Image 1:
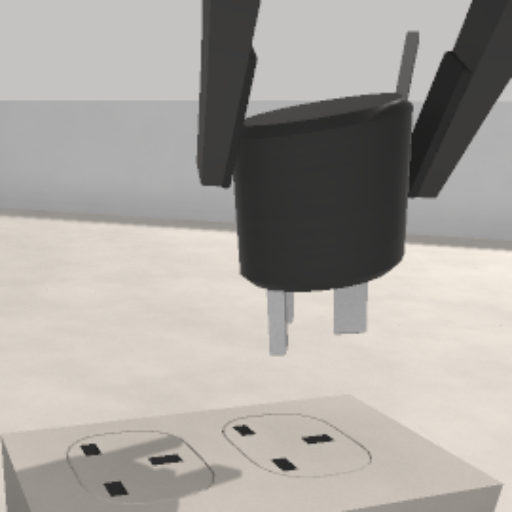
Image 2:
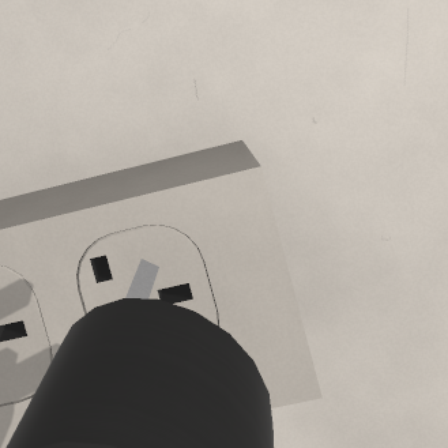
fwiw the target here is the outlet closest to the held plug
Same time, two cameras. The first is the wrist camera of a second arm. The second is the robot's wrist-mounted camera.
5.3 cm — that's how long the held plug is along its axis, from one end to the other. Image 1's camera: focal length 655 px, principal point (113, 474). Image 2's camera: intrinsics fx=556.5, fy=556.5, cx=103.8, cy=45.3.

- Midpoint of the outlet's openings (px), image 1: (293, 442)
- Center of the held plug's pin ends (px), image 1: (319, 333)
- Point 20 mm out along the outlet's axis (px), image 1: (304, 372)
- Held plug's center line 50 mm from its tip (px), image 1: (318, 122)
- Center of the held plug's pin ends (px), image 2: (170, 338)
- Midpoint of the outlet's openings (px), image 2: (147, 300)
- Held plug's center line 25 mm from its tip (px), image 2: (148, 432)
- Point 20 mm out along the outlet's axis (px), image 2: (147, 347)
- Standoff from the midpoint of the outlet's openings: 28 mm
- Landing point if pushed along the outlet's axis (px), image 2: (166, 274)
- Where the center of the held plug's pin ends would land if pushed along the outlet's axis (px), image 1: (303, 431)

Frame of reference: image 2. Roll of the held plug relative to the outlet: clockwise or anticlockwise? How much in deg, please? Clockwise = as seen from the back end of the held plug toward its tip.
Clockwise, 35°

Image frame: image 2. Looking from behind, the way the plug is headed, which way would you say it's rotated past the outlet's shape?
Clockwise.

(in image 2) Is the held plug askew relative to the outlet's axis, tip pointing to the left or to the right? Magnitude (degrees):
Right, 11°

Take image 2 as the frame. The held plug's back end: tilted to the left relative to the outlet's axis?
Yes

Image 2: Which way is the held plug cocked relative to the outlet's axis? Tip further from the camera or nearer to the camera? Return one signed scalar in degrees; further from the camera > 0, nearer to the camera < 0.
-3

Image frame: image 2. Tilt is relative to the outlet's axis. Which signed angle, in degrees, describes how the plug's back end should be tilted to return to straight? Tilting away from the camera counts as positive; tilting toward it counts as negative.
-3°

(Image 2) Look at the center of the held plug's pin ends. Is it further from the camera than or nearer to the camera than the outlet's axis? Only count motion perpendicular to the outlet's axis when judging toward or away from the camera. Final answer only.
Nearer

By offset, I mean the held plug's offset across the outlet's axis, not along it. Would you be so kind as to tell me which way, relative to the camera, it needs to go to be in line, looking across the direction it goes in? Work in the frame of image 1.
Toward the camera

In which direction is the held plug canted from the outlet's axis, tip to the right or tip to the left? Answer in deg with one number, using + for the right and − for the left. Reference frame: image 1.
9

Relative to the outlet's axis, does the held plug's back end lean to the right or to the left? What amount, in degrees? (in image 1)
Left, 9°

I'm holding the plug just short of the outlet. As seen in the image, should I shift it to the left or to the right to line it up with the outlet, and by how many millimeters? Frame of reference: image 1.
To the left, 2 mm

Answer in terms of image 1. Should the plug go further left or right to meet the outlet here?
left
